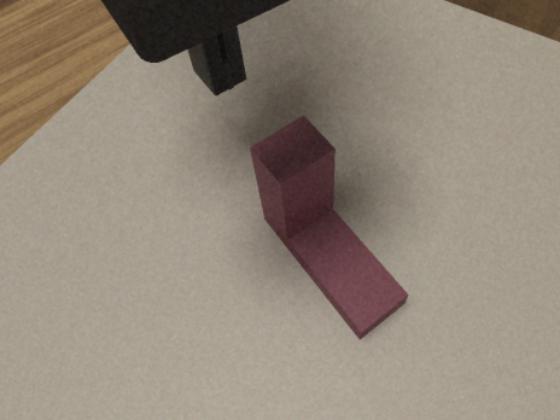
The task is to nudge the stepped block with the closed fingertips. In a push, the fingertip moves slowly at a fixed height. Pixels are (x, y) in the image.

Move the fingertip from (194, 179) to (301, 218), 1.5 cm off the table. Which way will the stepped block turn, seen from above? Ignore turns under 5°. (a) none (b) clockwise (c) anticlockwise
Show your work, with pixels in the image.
In the image, it goes mostly right.
The center of mass is at (312, 215). Projected to the push's height, it's at (312, 224).
The push's line passes through the center of mass.
Pushing right, through the center of mass, slides it with almost no turn.
Answer: a
